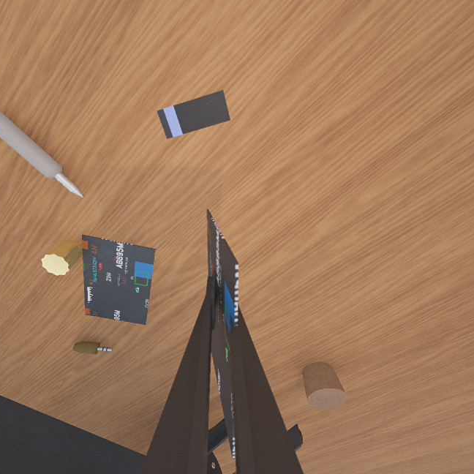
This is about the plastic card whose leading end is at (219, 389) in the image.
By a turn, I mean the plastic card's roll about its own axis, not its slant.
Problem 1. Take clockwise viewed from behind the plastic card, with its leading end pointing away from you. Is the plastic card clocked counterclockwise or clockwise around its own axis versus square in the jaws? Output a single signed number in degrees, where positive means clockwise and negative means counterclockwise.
-12
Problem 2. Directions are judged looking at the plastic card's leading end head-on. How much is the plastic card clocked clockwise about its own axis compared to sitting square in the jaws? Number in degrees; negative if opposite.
+12
